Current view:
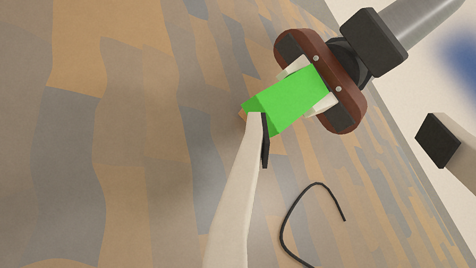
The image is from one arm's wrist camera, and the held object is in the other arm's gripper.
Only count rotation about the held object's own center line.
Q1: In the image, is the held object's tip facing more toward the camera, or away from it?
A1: Toward
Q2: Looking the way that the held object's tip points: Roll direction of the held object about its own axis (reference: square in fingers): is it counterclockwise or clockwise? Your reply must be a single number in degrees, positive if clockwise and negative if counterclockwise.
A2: -6
